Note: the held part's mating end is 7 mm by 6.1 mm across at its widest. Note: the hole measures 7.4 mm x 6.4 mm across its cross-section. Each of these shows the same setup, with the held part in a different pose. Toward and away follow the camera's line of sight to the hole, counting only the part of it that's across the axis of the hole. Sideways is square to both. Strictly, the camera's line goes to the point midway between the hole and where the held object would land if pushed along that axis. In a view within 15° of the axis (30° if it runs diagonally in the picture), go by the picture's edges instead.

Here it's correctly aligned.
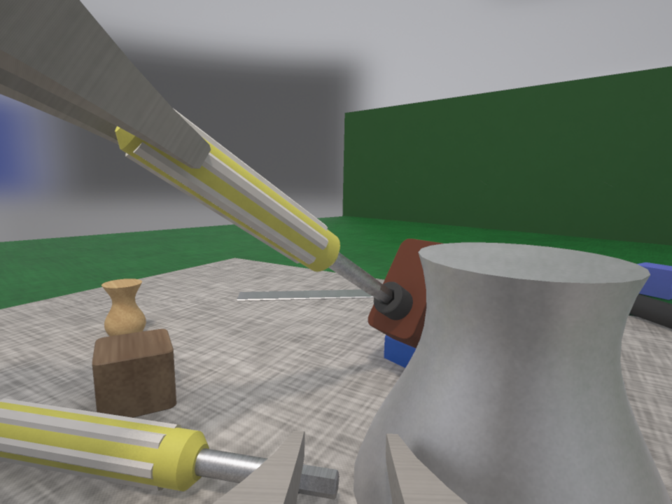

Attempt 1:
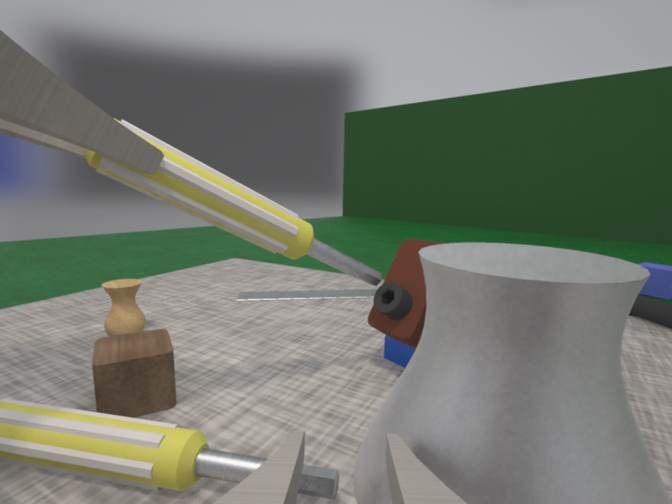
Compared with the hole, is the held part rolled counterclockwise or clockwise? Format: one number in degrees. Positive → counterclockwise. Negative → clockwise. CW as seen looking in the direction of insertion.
0
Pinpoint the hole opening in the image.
(387, 296)

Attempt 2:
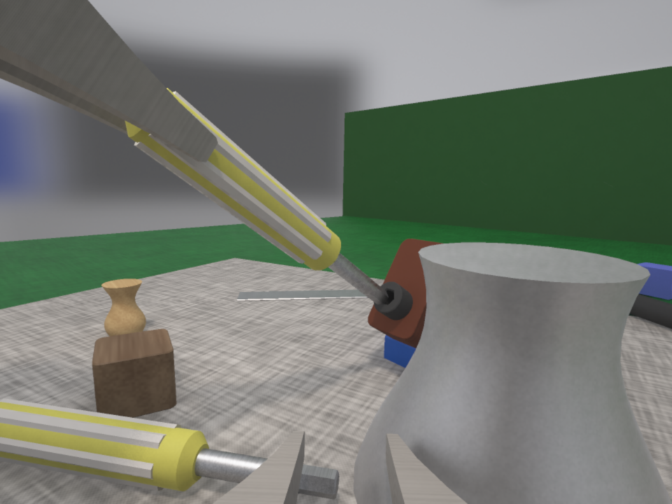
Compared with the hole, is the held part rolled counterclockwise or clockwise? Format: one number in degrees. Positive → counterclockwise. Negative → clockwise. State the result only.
19
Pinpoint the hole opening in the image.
(387, 296)

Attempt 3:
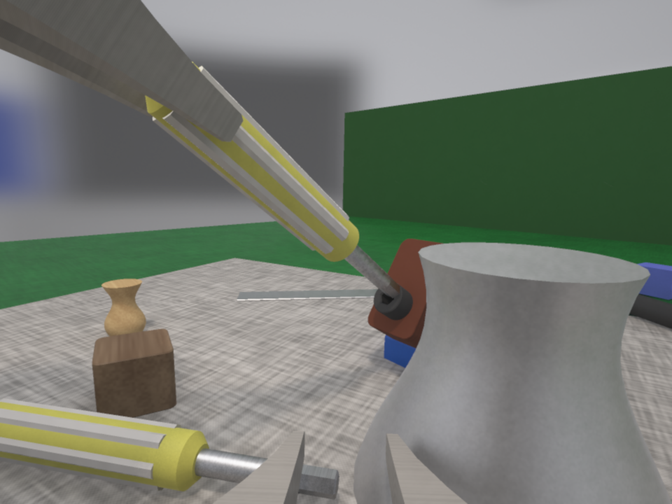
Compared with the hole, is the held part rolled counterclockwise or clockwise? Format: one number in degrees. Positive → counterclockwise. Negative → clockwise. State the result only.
-7
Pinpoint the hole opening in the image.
(387, 296)

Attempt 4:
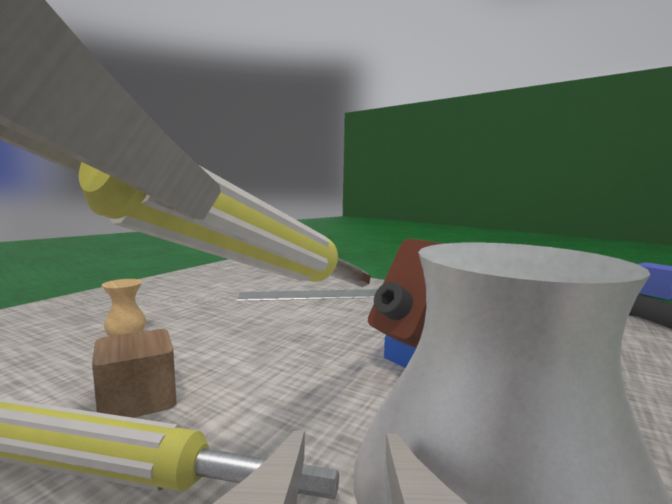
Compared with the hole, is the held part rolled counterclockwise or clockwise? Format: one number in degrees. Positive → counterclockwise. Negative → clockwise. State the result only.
-19
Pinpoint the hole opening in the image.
(387, 296)

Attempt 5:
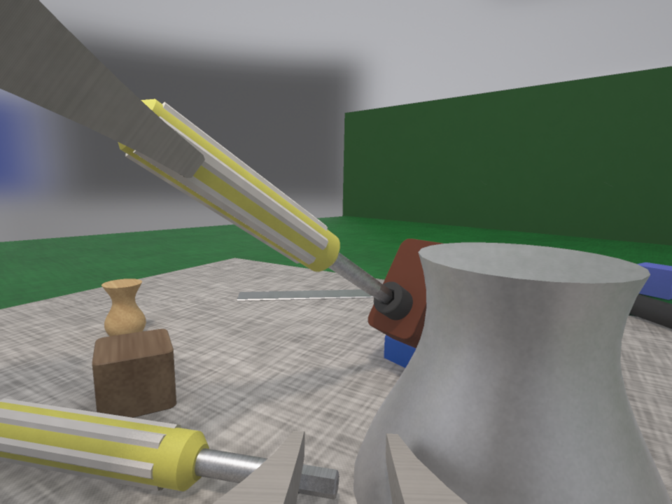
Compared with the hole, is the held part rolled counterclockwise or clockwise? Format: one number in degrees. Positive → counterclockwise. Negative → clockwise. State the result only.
0
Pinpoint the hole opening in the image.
(387, 296)

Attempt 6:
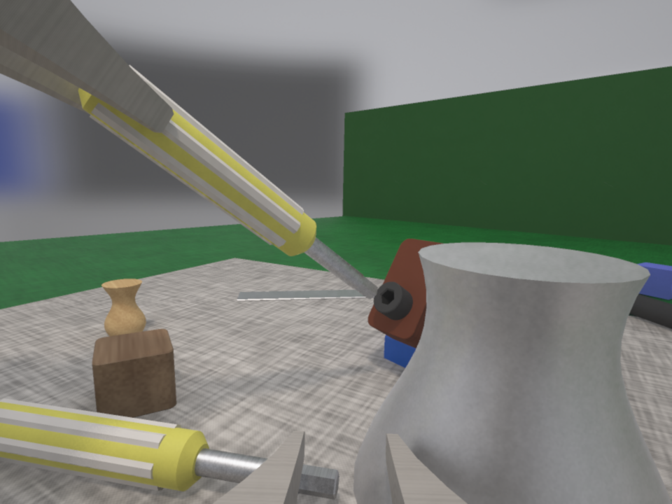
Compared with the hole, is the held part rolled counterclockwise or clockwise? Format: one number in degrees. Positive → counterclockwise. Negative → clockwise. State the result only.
-9
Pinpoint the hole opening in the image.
(387, 296)

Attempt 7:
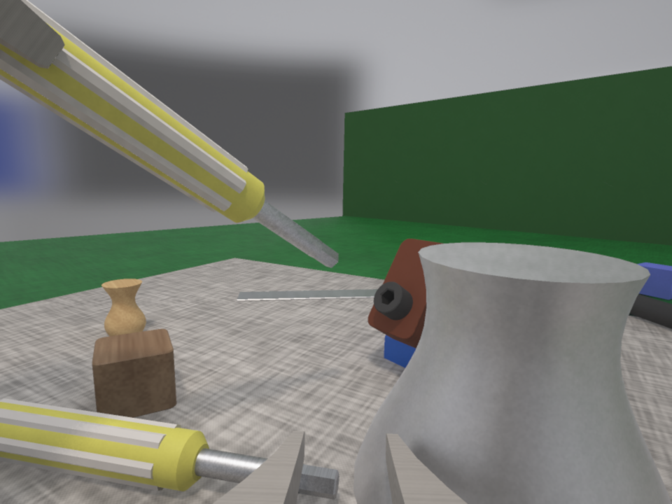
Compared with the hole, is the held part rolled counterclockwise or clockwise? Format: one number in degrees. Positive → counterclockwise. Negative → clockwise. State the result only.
0
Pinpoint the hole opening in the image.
(387, 296)
